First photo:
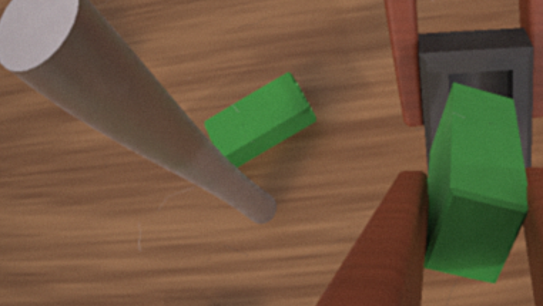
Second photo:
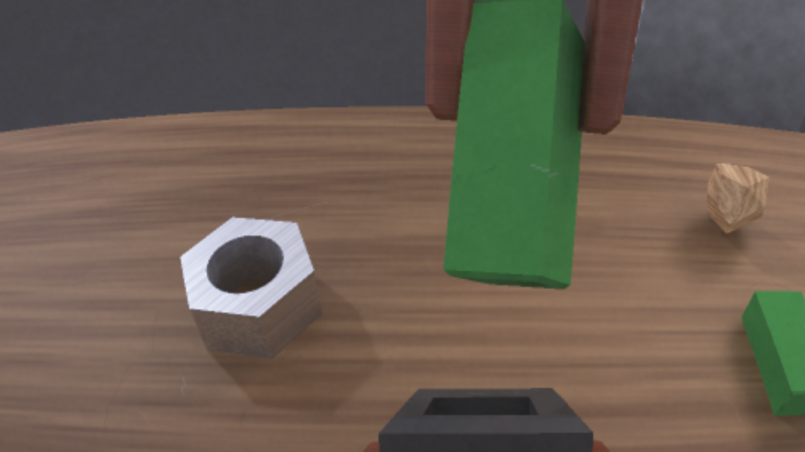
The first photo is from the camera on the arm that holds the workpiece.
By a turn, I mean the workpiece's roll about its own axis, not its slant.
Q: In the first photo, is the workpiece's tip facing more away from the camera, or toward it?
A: away

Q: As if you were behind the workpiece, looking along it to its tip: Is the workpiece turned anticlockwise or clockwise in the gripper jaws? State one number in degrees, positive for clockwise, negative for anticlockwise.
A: 19
